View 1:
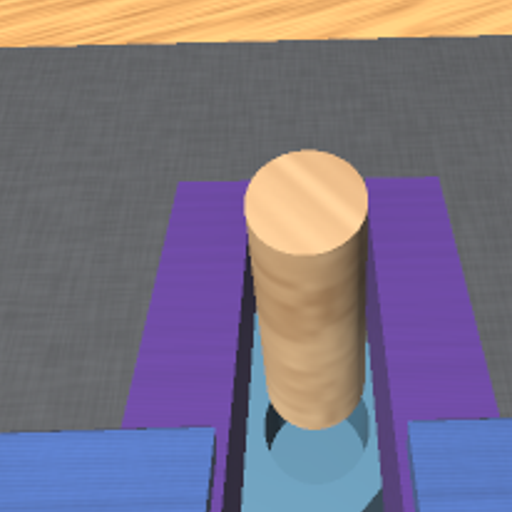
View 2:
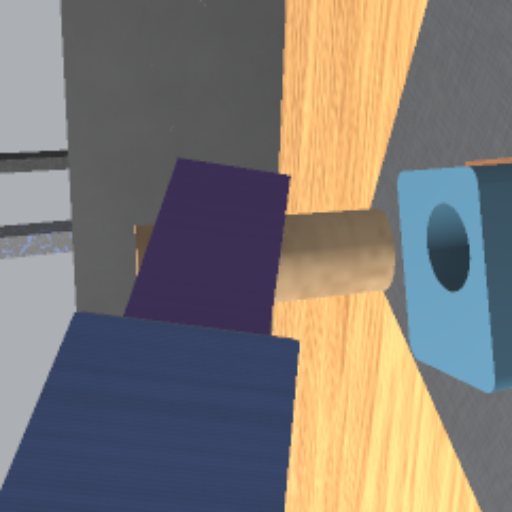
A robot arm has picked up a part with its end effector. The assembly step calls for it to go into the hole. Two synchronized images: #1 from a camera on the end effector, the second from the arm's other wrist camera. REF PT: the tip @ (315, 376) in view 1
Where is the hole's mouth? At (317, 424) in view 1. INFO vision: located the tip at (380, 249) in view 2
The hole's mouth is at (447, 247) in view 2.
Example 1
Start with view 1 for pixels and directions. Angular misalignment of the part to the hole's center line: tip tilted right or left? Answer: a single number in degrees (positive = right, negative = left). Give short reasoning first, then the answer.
Tip at (315, 376)
30 mm back along its center line: (310, 274)
If it were straight, that would be at (315, 285)
The difference has a component of 5.1 px left
At about 6.83 px/mm, that's 5.1 / 6.83 = 0.7 mm
Its rear end leans asin(0.7 / 30) = 1° that way, so its tip points right
Final answer: +1
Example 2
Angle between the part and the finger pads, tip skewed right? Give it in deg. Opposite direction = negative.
+1
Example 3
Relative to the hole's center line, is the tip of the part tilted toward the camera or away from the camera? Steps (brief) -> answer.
Tip at (315, 376)
30 mm back along its center line: (310, 274)
If it were straight, that would be at (315, 285)
The difference has a component of 11.2 px away from the camera
At about 6.53 px/mm, that's 11.2 / 6.53 = 1.7 mm
Its rear end leans asin(1.7 / 30) = 3° that way, so its tip points toward the camera
Final answer: toward
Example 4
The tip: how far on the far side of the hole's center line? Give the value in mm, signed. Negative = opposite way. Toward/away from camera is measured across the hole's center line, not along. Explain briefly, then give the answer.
View 1: tip at (315, 376), hole at (317, 424)
View 2: tip at (380, 249), hole at (447, 247)
Let g be the gap along the axis, d the offset away from view 1's camera, and s the offset to the right in view 1
s ≈ -0.2 mm
In view 1 it looks 6.9 mm out along the axis: 0.35 g + 0.94 d = 6.9
In view 2 it looks 13.7 mm out along the axis: 0.88 g + 0.29 d - 0.37 s = 13.7
Solving: g = 14.9 mm, d = 1.8 mm
Final answer: +1.8
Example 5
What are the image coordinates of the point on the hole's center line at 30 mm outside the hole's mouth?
(317, 345)
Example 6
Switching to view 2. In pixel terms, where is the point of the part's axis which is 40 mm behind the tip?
(179, 267)
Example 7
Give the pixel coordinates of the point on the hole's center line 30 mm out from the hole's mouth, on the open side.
(312, 264)
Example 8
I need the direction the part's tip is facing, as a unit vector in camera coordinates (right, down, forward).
[0.94, -0.03, 0.33]
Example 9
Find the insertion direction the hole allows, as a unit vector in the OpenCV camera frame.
[0.92, -0.04, 0.38]
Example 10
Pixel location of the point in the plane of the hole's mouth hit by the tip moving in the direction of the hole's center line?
(443, 241)
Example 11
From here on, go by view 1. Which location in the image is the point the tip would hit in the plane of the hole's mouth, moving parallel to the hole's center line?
(315, 413)
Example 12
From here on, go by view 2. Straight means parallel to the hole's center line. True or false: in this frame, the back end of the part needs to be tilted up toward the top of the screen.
False
